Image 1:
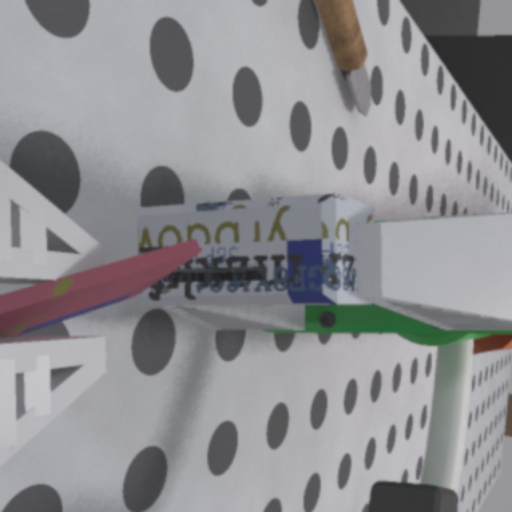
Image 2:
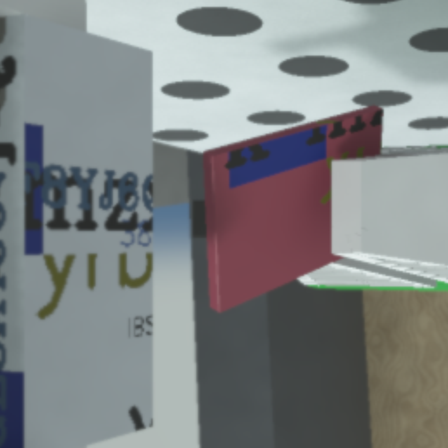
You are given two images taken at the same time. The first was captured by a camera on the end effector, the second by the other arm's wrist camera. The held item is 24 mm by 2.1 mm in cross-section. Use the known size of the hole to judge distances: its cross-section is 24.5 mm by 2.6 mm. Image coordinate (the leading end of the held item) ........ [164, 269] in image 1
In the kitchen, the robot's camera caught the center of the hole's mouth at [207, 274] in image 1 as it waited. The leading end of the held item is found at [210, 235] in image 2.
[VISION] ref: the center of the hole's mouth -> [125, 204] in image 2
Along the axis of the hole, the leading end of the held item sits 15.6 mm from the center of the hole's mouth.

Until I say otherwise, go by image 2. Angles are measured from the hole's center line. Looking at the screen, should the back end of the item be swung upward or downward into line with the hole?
downward

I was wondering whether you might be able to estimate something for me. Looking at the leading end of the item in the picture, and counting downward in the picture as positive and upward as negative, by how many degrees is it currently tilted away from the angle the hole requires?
+18°

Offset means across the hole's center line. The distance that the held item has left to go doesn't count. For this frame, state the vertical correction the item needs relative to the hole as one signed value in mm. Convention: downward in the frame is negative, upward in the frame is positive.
+3.6 mm

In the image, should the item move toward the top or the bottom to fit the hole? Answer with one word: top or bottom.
top

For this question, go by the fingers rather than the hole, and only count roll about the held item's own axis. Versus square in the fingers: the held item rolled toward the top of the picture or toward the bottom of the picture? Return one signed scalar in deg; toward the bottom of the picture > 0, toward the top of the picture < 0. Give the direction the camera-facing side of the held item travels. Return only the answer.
16

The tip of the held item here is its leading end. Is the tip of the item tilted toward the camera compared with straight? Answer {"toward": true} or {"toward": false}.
{"toward": false}

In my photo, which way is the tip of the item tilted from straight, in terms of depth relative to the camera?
Away from the camera

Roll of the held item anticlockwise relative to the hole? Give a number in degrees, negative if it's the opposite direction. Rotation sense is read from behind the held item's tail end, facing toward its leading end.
19
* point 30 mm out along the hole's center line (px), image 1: [70, 265]
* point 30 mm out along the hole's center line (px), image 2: [273, 212]
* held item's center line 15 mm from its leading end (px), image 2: [296, 205]
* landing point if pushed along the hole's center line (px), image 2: [124, 235]
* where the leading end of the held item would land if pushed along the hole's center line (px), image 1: [224, 273]

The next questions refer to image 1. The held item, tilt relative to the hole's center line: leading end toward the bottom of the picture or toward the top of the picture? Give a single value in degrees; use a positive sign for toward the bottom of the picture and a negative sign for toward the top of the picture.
-20

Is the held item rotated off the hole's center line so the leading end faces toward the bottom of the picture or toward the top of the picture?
up
